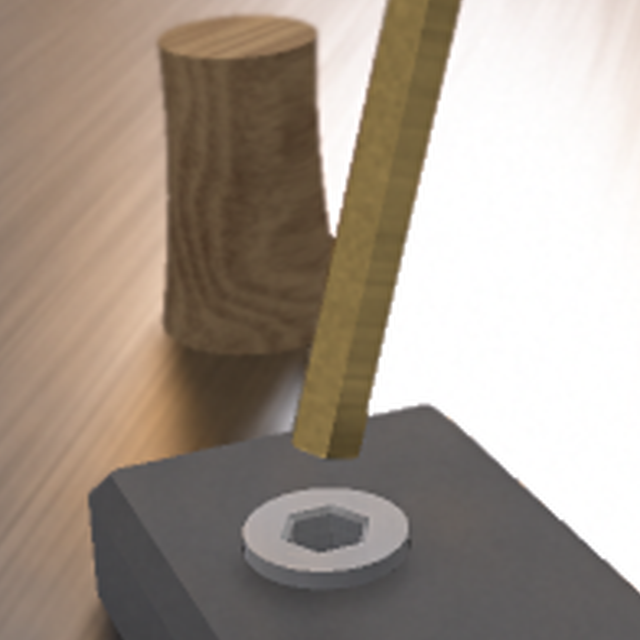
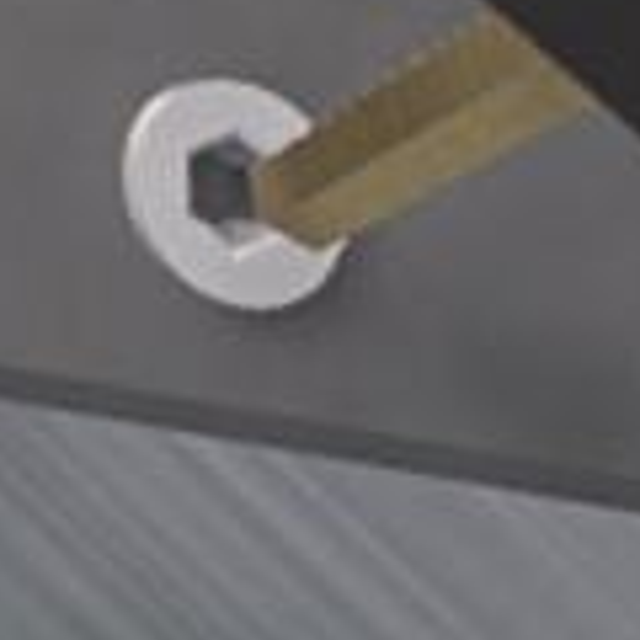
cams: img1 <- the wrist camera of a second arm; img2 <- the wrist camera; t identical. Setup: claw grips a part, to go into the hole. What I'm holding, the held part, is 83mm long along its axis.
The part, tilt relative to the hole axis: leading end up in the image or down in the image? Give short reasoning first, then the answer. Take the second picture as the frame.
Leading end at [298, 200]
20 mm back along its center line: [473, 95]
If it were straight, that would be at [521, 236]
The difference has a component of 135.8 px up in the image
At about 22.99 px/mm, that's 135.8 / 22.99 = 5.9 mm
Its tail end leans asin(5.9 / 20) = 17° that way, so its leading end points down in the image
=> down
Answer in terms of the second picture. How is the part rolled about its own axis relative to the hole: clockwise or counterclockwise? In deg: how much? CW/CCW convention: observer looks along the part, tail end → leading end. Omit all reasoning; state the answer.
counterclockwise, 9°
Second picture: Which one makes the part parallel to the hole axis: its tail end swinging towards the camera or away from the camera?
away
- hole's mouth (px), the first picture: [325, 528]
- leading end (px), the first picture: [323, 448]
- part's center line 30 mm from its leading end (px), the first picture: [416, 32]
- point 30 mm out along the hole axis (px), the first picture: [307, 132]
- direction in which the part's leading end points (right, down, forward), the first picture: [-0.20, 0.96, 0.20]
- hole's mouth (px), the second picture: [240, 192]
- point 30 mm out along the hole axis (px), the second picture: [570, 248]
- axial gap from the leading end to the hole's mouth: 6.4 mm
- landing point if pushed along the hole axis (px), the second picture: [240, 190]
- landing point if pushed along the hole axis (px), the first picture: [327, 527]
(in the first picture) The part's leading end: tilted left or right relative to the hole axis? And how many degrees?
left, 15°
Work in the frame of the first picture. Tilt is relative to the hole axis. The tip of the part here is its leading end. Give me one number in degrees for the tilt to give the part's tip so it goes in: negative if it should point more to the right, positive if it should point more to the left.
-15°
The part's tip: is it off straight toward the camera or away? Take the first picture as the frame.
Toward, by 10°.
